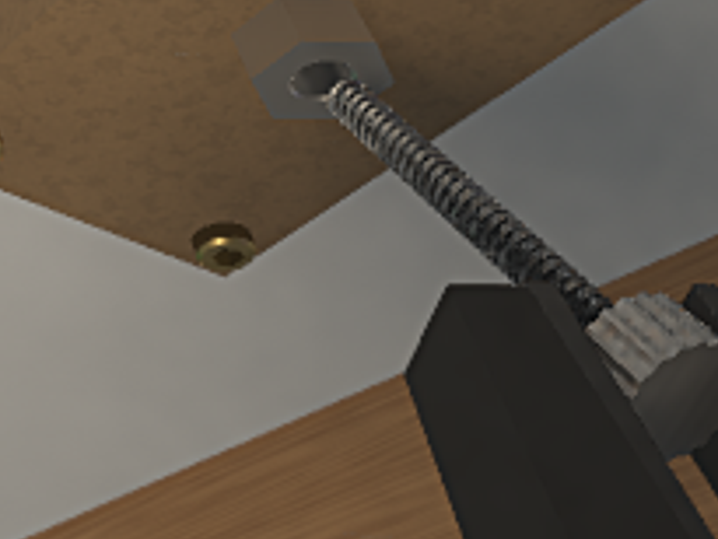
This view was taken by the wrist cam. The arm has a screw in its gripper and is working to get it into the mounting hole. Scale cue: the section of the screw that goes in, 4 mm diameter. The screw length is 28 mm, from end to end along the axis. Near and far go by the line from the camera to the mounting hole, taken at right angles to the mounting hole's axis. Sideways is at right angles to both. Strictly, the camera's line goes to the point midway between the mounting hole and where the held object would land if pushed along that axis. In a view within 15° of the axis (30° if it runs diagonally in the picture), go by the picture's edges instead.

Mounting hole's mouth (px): (322, 81)
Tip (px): (344, 96)
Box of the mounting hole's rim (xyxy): [292, 63, 352, 99]
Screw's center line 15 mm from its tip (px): (497, 234)
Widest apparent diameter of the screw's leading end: 43 px
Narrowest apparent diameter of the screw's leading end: 31 px
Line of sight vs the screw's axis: 55°
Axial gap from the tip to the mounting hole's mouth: 1.0 mm
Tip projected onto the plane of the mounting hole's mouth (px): (339, 86)
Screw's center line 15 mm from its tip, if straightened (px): (440, 277)
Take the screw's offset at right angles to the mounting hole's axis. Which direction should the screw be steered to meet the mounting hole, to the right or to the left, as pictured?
It should be steered to the left.
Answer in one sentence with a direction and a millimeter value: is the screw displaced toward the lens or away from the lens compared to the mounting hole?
It is displaced 1.4 mm away from the lens.
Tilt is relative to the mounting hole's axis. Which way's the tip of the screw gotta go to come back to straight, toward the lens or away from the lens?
Toward
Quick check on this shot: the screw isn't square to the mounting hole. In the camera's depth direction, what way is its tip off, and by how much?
Away from the camera, 7°
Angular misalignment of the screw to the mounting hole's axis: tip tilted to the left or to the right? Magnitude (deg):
20° left
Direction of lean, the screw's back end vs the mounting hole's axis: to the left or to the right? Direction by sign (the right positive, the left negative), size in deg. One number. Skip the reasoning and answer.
+20
